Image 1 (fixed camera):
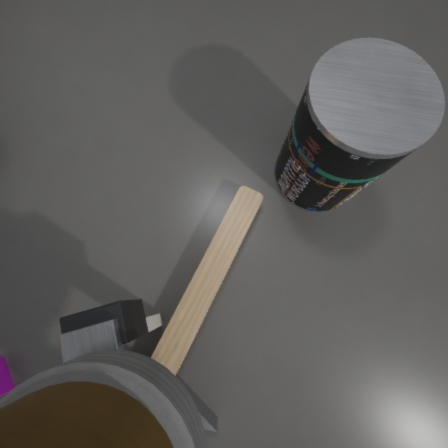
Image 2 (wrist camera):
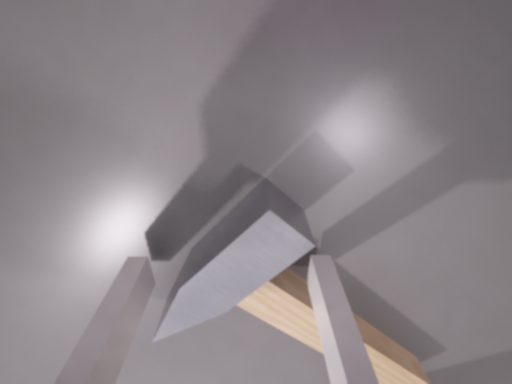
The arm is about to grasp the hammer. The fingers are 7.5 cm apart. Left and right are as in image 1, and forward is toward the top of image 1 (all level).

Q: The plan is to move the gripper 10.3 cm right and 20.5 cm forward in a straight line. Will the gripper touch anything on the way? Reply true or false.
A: true
